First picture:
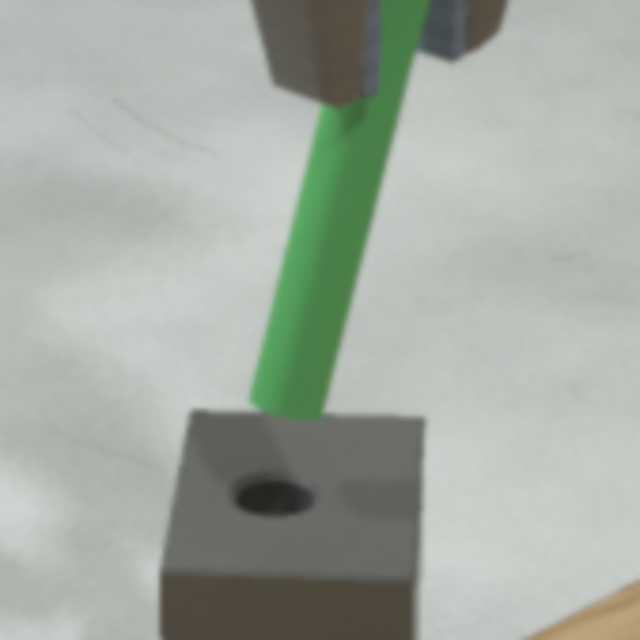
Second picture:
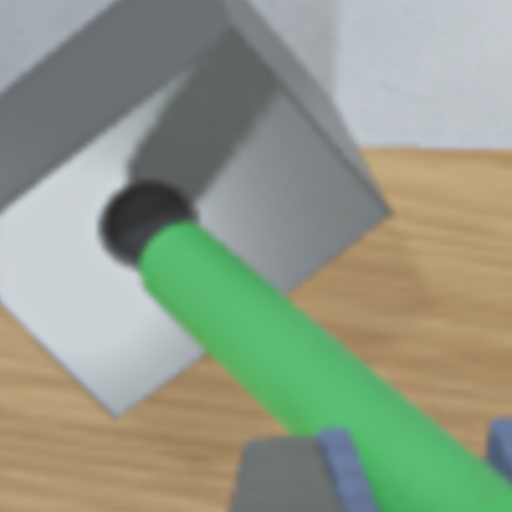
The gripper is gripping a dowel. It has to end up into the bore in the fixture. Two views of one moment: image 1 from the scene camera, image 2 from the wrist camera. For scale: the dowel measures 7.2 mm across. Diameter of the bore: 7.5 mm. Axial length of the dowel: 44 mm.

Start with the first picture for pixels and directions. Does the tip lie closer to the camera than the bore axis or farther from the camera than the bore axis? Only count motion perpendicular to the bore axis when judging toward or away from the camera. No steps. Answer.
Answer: farther

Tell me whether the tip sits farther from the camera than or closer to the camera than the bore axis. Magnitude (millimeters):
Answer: farther, 2 mm

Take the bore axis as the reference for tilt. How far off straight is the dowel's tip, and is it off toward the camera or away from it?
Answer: 15.1°, toward the camera

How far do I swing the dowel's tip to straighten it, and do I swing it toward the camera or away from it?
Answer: 15.1°, away from the camera

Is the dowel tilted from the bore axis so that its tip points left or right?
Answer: left

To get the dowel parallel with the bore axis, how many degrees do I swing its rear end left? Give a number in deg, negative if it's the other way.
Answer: 13.7
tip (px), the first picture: [284, 408]
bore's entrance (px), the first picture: [274, 493]
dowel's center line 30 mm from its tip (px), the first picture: [364, 95]
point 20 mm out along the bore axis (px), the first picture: [274, 302]
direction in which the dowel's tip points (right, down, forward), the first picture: [-0.22, 0.94, 0.27]
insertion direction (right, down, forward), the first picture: [0.03, 0.86, 0.50]
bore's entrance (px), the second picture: [148, 225]
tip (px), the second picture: [179, 263]
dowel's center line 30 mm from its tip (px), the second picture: [375, 440]
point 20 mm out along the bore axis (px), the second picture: [171, 338]
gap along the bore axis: 8 mm
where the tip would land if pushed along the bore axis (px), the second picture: [169, 221]
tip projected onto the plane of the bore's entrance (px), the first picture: [284, 485]
